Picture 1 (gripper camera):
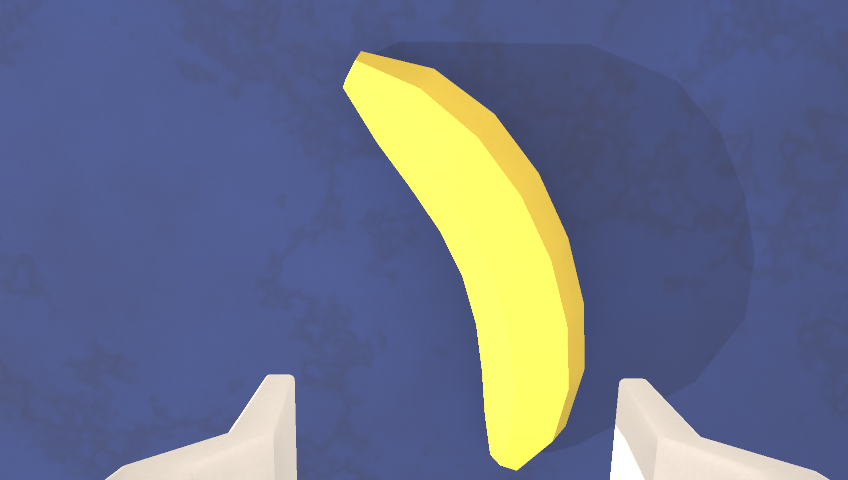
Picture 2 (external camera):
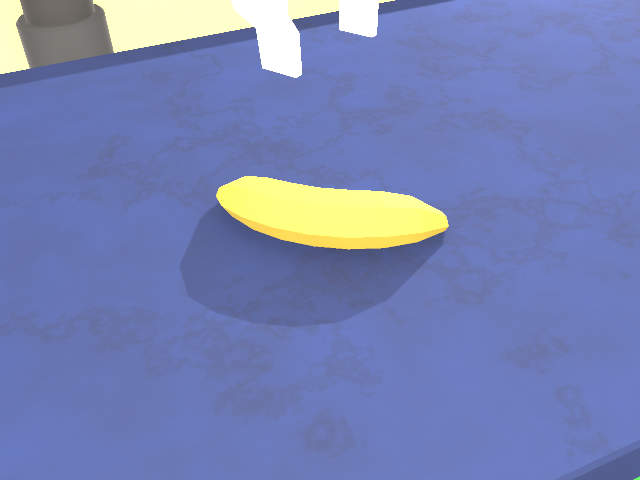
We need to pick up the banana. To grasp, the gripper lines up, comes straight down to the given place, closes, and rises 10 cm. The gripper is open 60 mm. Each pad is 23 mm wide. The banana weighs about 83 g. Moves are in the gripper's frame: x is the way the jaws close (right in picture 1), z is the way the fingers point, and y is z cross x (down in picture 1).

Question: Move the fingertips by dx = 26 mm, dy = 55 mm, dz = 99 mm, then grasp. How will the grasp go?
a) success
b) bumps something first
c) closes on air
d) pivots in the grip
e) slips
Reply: a

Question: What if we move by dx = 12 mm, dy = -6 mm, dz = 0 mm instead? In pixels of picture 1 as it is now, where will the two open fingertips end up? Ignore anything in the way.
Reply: [357, 403] and [677, 406]

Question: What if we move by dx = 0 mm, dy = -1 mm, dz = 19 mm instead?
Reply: [309, 383] and [589, 386]

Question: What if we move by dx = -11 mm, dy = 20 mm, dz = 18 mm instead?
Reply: [262, 471] and [535, 473]

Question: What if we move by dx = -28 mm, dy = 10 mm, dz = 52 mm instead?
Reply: [220, 364] and [450, 367]
